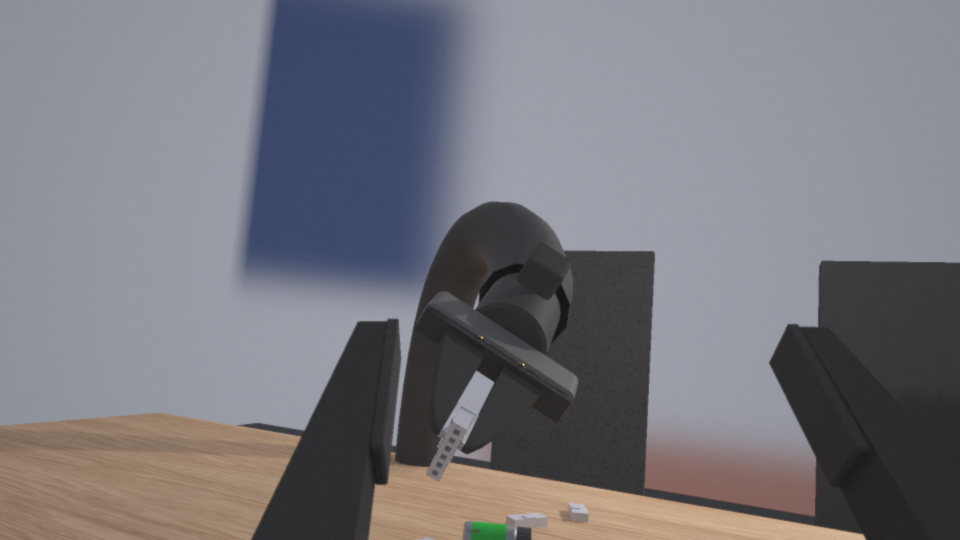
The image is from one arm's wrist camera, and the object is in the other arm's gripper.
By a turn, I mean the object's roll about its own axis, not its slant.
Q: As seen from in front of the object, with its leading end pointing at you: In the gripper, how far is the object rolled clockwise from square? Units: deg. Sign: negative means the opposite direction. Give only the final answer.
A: -5.2
